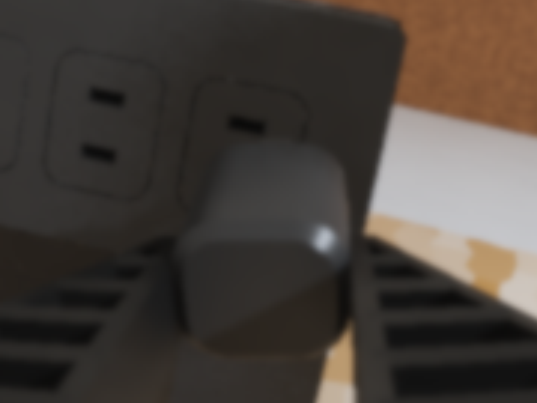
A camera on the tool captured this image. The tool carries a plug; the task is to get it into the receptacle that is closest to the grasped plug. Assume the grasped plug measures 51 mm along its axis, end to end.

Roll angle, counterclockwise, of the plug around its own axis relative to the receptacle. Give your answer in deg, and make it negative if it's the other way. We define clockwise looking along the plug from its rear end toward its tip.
+13
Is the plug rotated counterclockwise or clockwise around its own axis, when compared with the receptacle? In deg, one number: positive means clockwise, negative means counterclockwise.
-13
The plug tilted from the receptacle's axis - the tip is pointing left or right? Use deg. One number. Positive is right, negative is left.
+1
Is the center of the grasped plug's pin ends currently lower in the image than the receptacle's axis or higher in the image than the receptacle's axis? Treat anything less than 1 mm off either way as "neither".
lower
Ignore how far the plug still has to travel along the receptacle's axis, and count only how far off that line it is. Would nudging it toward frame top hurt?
No
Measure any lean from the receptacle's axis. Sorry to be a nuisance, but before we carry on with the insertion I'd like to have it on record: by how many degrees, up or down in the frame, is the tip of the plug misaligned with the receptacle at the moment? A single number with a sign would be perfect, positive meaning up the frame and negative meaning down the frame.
+8°
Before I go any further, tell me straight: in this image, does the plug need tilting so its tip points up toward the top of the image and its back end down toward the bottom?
No
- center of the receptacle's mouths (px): [241, 154]
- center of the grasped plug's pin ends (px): [278, 170]
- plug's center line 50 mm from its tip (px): [260, 298]
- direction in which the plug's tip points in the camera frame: [0.01, -0.30, 0.95]
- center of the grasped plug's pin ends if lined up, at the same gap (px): [239, 161]
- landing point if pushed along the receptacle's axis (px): [279, 162]
